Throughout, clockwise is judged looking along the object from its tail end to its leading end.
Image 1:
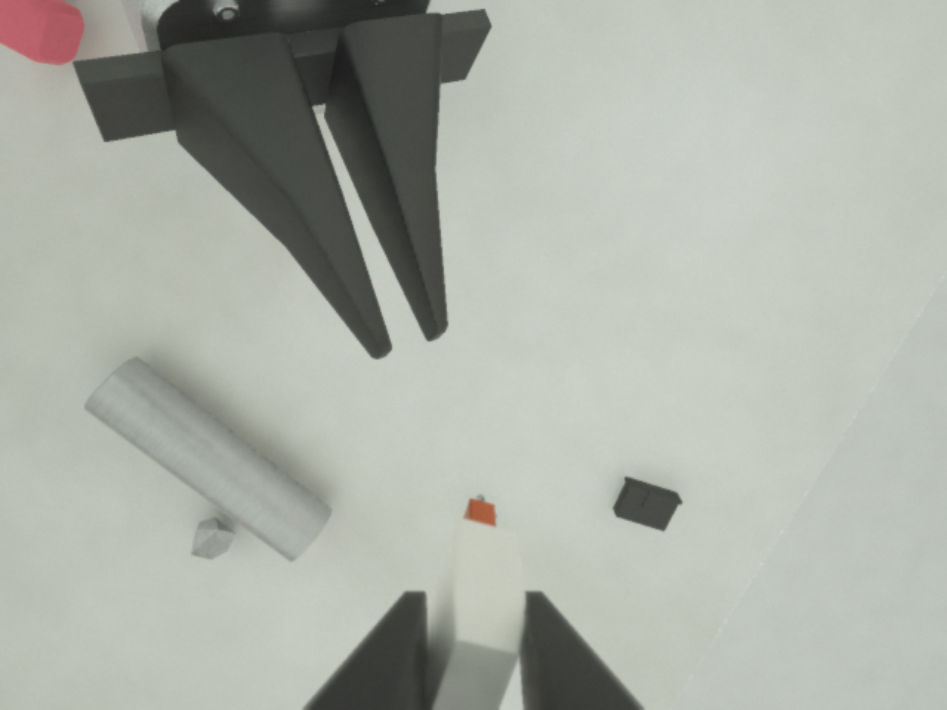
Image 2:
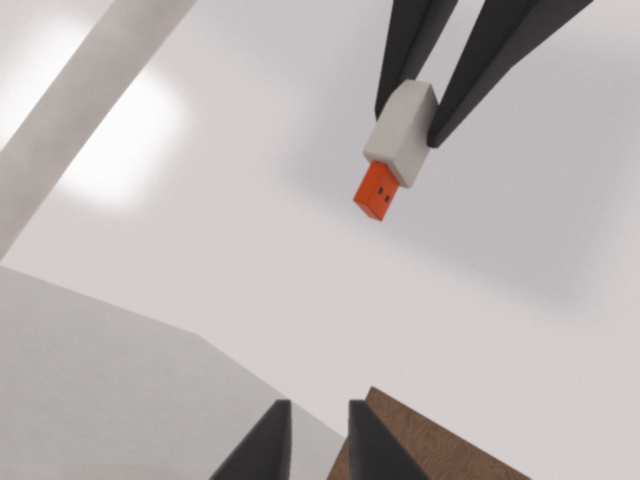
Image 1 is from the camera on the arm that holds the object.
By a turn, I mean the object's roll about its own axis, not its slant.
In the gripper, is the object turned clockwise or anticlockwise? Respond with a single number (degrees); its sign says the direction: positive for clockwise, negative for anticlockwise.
+16.6

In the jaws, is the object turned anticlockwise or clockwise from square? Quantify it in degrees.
Clockwise, 16.6 deg
